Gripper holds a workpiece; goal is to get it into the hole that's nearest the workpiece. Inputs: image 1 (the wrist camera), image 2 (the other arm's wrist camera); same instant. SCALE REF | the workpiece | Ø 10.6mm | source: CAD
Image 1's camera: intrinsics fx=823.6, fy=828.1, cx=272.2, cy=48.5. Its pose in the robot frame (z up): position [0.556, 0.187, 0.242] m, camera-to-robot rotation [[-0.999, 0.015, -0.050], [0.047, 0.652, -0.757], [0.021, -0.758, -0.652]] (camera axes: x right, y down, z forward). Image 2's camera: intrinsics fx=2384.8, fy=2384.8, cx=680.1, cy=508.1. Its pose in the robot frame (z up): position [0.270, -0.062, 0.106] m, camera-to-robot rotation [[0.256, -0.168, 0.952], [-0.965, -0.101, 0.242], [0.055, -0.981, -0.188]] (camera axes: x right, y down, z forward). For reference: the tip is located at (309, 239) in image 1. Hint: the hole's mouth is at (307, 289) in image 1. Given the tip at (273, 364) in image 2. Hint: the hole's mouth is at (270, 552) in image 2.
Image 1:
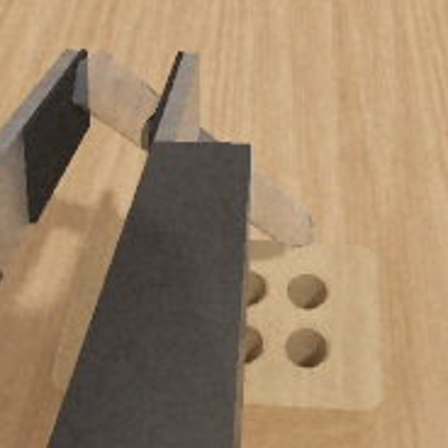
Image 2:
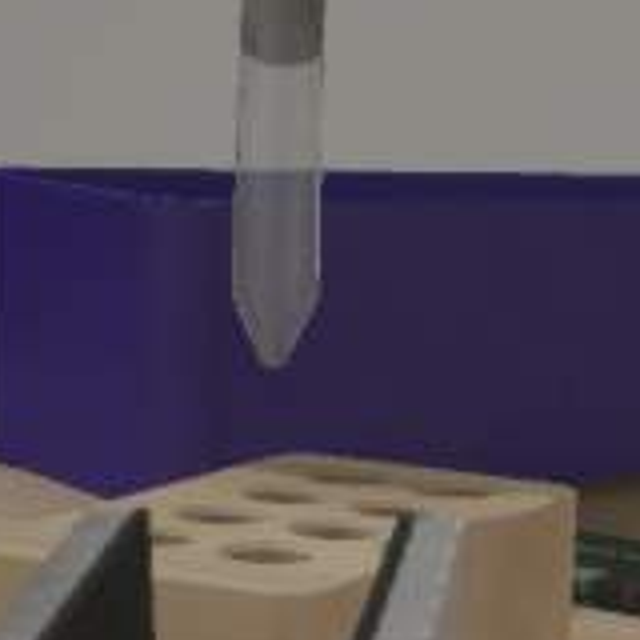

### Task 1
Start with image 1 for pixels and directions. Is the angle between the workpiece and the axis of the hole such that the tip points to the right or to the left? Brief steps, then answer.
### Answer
Tip at (309, 239)
50 mm back along its center line: (209, 165)
If it were straight, that would be at (321, 101)
The difference has a component of 104.5 px to the left
At about 4.59 px/mm, that's 104.5 / 4.59 = 22.8 mm
Its tail end leans asin(22.8 / 50) = 27° that way, so its tip points to the right
Answer: Right
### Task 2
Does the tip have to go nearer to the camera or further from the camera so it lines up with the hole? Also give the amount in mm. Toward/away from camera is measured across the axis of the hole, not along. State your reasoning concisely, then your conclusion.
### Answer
Image 1: tip at (309, 239), hole at (307, 289)
Image 2: tip at (273, 364), hole at (270, 552)
Let g be the gap along the axis, d the offset away from image 1's camera, and s the offset to the right in image 1
s ≈ -0.5 mm
In image 1 it looks 12.2 mm out along the axis: 0.55 g + 0.84 d = 12.2
In image 2 it looks 22.8 mm out along the axis: 0.98 g - 0.12 d - 0.18 s = 22.8
Solving: g = 23.1 mm, d = -0.6 mm
Answer: 0.6 mm further
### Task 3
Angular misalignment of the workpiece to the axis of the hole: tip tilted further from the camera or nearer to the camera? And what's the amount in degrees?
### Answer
19° further
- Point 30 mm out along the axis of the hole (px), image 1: (313, 221)
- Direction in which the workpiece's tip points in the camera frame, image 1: [0.47, 0.49, 0.74]
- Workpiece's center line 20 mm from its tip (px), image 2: (277, 218)
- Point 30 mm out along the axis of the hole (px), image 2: (276, 309)
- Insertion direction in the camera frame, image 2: [-0.06, 0.98, 0.19]
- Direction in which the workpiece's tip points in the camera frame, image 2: [0.04, 0.93, -0.37]
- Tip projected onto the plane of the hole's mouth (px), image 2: (268, 550)
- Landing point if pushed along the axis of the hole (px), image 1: (305, 290)
